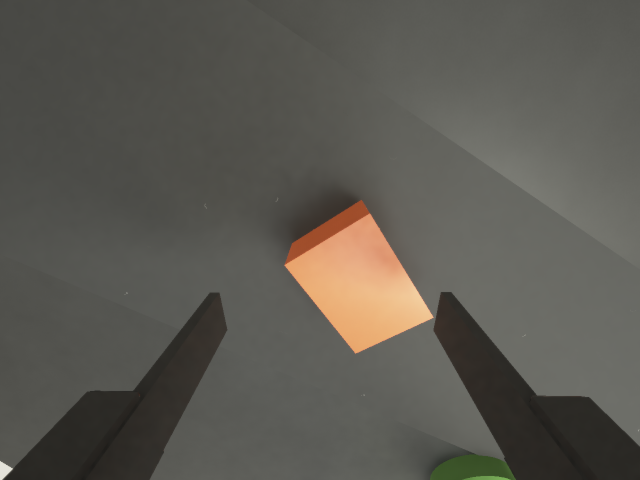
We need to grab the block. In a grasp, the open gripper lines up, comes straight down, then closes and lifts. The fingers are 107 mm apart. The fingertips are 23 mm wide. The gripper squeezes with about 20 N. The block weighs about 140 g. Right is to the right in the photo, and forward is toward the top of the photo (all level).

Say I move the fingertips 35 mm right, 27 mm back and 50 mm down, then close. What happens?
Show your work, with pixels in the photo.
Open fingertips: [302, 297] and [449, 297]
Their height above the table: 8 mm
Way in: clear.
The fingers overlap it by 25 mm from their tips.
Width at the pads: 71 mm
Once gripped, the pads press on it about 15° from head-on.
Weight: about 140 g
Center of mass: [358, 278], 24 mm horizontally from the middle of where it's gripped
The pads can hold that.
Answer: It's held firmly, and lifts cleanly.

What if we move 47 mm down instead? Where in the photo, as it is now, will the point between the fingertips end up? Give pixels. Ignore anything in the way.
[328, 265]

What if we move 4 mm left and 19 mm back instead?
[321, 339]

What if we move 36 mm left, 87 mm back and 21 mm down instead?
[277, 388]

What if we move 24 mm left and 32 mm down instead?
[290, 277]

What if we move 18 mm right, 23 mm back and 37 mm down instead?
[354, 303]

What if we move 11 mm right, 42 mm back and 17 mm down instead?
[345, 347]

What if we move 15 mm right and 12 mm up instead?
[360, 327]
